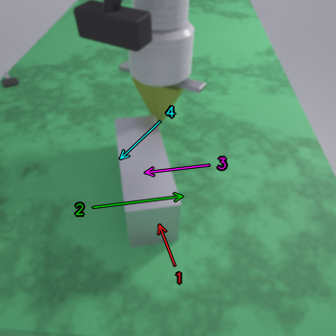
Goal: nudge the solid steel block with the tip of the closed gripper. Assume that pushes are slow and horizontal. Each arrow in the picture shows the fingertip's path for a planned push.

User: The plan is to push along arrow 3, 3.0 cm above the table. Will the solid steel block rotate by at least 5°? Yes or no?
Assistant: No
